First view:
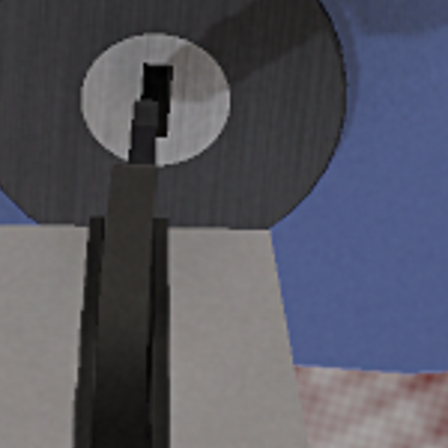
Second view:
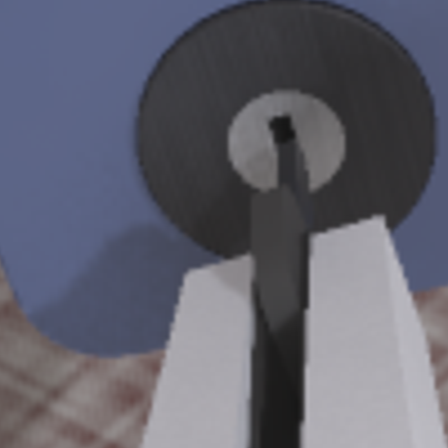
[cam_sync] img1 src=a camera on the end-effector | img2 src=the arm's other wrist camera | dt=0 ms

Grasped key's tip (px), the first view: x=146, y=110
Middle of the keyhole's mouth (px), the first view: x=155, y=100
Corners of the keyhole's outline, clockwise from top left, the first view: x=143, y=62, x=173, y=65, x=167, y=137, x=137, y=135
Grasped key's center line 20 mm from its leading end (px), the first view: x=135, y=259
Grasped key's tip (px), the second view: x=294, y=154
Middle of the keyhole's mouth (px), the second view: x=286, y=144
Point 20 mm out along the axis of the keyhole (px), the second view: x=285, y=242
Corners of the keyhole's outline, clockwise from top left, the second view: x=266, y=118, x=289, y=113, x=306, y=169, x=283, y=174
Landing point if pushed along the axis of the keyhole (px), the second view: x=294, y=144
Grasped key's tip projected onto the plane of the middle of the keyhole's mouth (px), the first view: x=146, y=96

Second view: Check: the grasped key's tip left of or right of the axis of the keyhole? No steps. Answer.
Right

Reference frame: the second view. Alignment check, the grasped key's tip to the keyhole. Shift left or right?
Left
